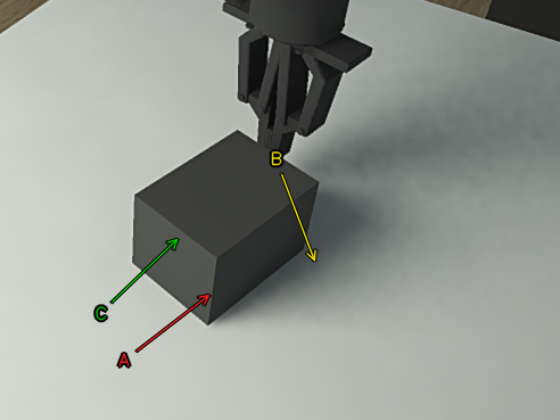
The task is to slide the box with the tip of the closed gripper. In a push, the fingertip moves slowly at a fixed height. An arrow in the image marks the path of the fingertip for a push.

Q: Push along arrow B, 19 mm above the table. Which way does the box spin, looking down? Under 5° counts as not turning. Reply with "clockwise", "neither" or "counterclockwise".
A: clockwise
